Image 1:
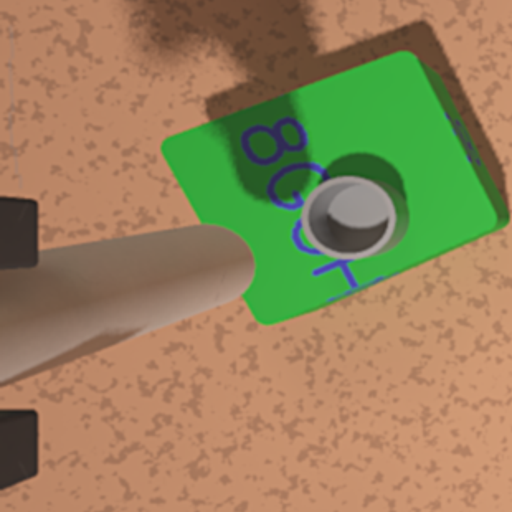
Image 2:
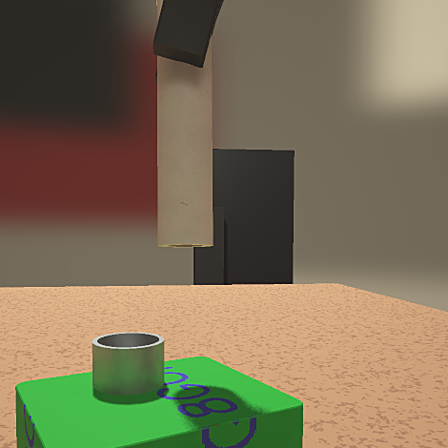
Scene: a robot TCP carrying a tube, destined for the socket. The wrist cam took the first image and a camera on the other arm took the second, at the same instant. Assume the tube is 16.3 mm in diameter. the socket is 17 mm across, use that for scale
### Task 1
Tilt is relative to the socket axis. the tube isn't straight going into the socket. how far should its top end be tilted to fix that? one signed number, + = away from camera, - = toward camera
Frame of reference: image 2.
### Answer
-5°
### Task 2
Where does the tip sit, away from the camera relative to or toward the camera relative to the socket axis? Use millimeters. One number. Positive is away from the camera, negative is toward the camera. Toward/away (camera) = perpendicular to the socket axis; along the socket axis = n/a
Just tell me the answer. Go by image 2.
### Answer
8.8
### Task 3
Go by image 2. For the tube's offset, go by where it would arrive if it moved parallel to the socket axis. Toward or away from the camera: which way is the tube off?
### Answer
Away from the camera
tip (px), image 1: [206, 265]
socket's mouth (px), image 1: [349, 218]
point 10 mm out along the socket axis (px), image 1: [332, 218]
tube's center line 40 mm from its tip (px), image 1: [39, 309]
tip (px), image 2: [185, 245]
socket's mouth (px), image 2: [128, 339]
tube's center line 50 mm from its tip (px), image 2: [184, 78]
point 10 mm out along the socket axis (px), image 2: [128, 303]
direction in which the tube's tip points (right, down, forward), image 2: [0.01, 1.00, -0.03]
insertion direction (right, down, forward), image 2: [0.00, 1.00, 0.05]
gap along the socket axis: 25.7 mm
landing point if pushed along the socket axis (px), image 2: [185, 332]
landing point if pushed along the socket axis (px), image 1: [270, 257]
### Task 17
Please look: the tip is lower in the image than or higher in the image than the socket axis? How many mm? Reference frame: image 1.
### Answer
lower, 7.8 mm
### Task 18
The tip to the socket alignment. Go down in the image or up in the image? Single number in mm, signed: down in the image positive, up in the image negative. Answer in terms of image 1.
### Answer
-7.8
